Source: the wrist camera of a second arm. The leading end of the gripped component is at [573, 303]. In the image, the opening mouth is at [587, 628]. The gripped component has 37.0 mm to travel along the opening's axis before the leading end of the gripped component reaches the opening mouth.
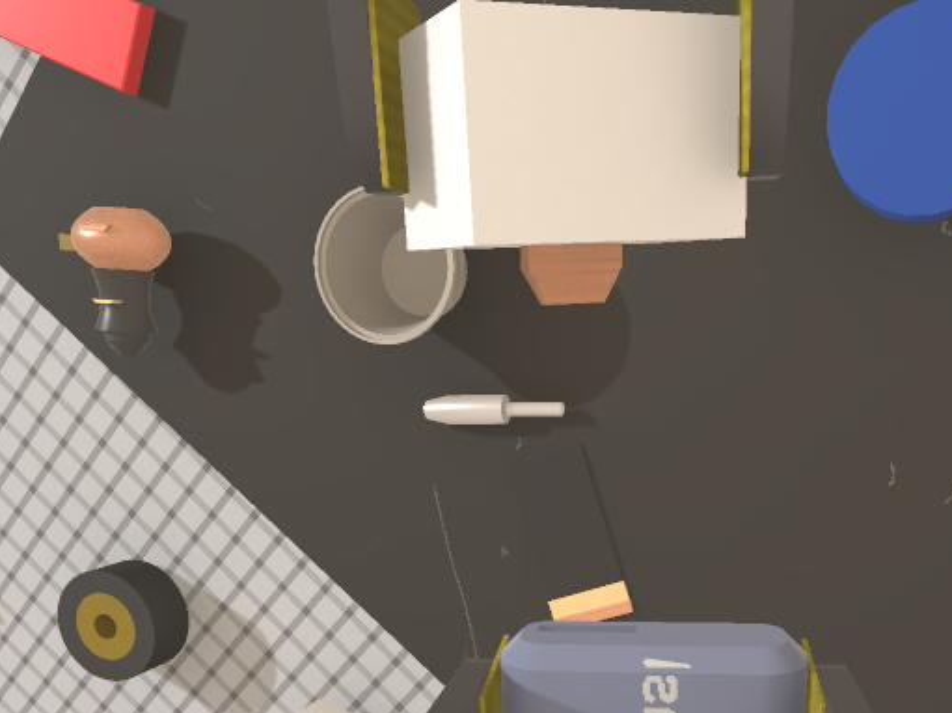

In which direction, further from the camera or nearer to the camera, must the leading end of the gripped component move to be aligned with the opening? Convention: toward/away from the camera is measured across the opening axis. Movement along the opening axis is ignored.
nearer
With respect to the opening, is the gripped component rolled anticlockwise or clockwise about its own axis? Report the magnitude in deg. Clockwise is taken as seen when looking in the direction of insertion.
anticlockwise, 30°
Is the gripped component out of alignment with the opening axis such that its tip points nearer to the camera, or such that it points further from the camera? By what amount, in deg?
further, 2°
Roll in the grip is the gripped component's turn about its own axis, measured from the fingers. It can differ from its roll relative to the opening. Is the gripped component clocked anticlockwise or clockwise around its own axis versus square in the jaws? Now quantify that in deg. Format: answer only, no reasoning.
anticlockwise, 30°
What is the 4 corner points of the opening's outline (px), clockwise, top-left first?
[539, 624], [637, 625], [636, 632], [536, 631]
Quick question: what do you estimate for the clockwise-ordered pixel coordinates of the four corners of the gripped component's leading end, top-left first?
[541, 304], [599, 301], [604, 302], [546, 305]
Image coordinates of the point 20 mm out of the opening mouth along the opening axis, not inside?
[585, 460]
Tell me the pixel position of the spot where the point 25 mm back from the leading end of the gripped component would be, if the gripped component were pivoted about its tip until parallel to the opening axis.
[570, 49]
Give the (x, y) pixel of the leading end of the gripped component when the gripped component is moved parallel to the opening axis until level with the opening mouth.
[576, 624]
